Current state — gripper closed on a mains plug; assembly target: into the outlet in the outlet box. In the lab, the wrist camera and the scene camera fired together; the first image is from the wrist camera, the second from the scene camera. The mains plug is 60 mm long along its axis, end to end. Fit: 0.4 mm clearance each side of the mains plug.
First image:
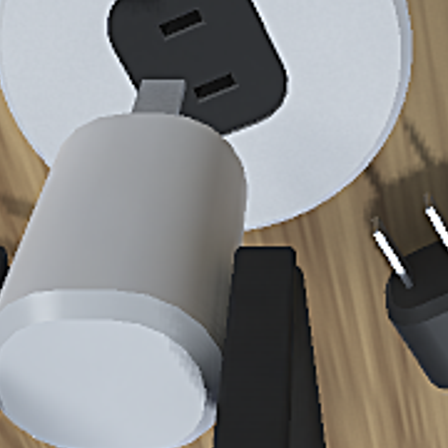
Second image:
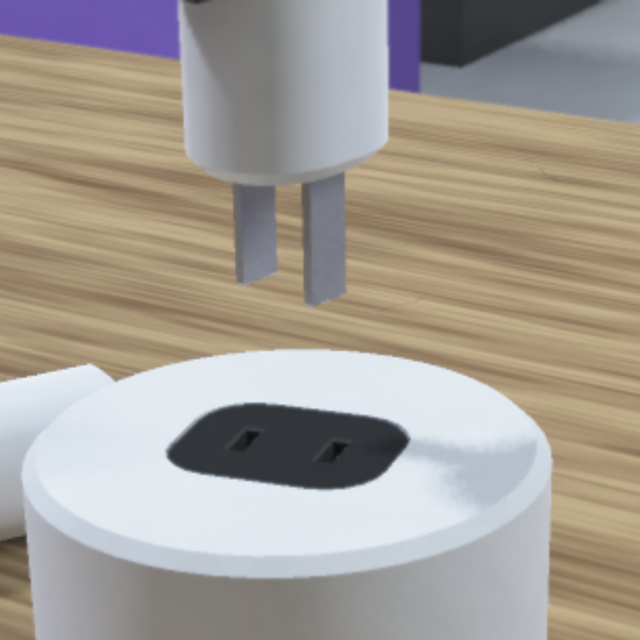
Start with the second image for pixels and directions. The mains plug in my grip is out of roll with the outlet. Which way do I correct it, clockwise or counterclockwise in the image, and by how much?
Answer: Counterclockwise, by 24°.

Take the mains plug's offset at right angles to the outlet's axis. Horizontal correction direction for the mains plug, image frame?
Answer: left

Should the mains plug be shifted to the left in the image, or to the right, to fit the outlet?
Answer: It should be shifted to the left.

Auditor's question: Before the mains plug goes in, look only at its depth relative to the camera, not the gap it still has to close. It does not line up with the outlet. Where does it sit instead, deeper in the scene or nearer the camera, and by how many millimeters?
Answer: Deeper in the scene, 3 mm

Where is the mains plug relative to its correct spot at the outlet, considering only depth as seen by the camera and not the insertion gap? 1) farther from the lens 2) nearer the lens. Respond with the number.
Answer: 1

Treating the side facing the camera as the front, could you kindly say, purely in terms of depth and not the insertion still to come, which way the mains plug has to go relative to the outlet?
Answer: Toward the front
